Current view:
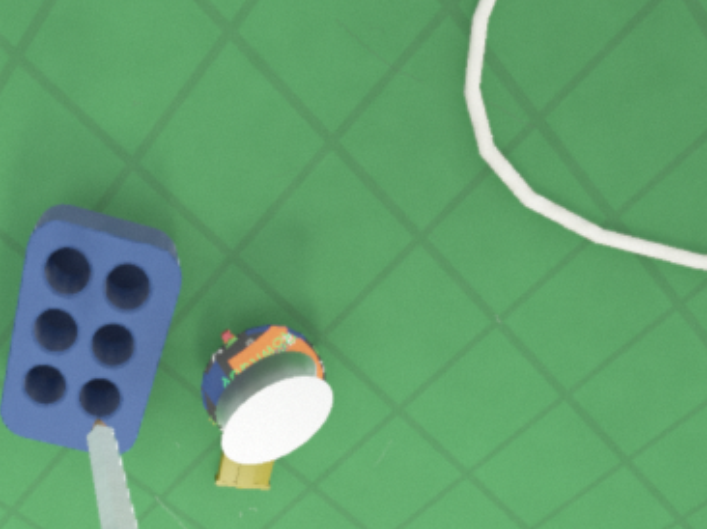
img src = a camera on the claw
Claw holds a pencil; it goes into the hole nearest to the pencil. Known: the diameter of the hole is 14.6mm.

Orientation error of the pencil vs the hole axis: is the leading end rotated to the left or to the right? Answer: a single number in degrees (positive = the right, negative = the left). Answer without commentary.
-6.0
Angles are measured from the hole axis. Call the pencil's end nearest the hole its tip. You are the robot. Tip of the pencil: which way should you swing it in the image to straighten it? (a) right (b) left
a
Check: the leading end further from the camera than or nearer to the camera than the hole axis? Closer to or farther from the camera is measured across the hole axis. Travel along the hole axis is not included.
Nearer
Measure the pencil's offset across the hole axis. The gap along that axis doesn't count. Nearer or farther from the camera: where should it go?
farther
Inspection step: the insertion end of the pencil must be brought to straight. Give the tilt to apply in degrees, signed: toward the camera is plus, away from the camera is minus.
4.4°
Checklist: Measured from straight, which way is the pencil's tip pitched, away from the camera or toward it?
The tip is pitched 4.4° away from the camera.
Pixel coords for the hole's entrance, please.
(99, 398)
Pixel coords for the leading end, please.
(97, 418)
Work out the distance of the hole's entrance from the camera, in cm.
26.0 cm
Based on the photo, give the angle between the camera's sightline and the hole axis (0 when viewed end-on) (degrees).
23.8°
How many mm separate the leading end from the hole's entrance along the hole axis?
22.3 mm
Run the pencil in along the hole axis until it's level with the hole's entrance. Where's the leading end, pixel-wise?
(99, 391)
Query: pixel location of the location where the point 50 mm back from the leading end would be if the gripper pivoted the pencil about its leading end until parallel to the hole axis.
(90, 499)
